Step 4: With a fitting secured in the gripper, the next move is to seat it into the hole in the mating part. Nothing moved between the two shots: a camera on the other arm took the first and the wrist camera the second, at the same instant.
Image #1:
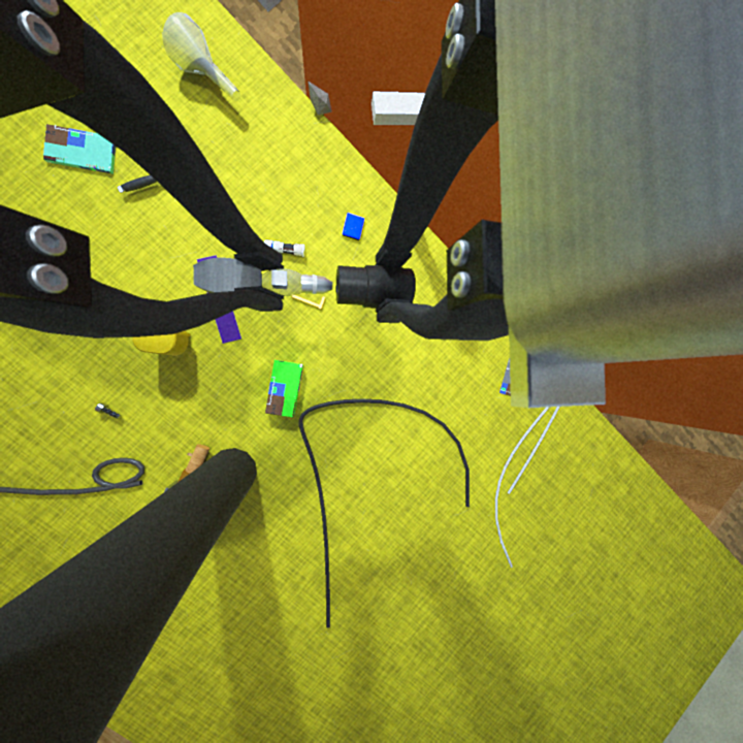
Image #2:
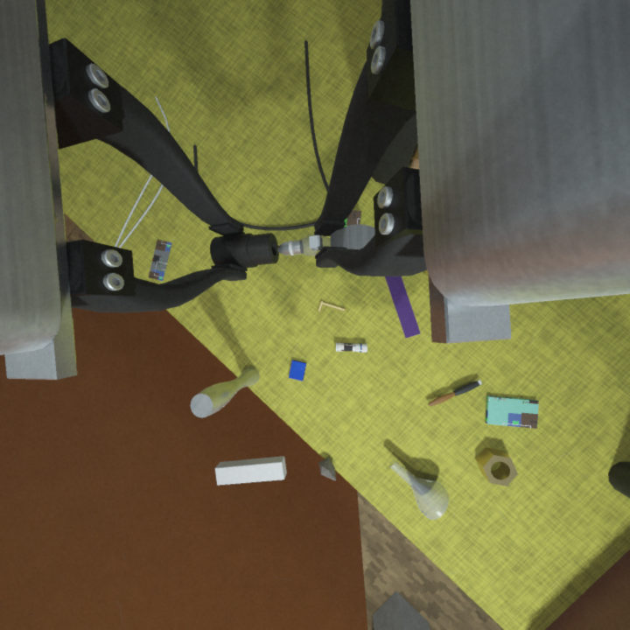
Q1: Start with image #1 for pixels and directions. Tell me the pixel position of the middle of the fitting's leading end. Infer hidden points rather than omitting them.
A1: [332, 285]
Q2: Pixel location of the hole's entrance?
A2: [337, 285]
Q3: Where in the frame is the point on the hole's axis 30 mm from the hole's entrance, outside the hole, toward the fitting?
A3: [285, 281]
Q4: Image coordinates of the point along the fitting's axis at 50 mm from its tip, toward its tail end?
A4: [243, 279]
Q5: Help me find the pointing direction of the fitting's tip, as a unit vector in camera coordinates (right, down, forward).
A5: [0.97, -0.01, 0.26]
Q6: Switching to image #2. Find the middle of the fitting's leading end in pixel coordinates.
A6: [278, 249]
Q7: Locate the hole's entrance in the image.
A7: [274, 248]
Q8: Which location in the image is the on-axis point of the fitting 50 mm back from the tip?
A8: [344, 242]
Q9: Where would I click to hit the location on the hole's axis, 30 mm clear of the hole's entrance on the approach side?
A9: [313, 244]
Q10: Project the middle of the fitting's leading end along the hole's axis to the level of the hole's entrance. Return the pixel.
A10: [275, 249]
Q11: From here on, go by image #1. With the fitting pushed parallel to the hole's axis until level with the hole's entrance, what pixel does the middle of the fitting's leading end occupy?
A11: [336, 286]
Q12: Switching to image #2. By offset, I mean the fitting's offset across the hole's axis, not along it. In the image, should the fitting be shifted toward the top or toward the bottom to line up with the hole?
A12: Toward the top
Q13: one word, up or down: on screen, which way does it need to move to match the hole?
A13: up
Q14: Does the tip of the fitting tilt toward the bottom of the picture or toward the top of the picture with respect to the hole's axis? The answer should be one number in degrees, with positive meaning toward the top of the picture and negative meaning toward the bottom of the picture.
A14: -1
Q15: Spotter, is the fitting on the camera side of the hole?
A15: No
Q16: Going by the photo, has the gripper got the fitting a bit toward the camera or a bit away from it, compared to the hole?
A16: A bit away from the camera, 3.0 mm.
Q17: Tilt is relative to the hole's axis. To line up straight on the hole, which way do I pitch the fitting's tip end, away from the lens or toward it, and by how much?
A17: Toward the lens, 2°
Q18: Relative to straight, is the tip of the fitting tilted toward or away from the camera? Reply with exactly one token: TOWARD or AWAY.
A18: AWAY
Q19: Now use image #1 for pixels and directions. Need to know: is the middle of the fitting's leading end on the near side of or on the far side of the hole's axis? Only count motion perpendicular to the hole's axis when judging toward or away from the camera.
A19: far side
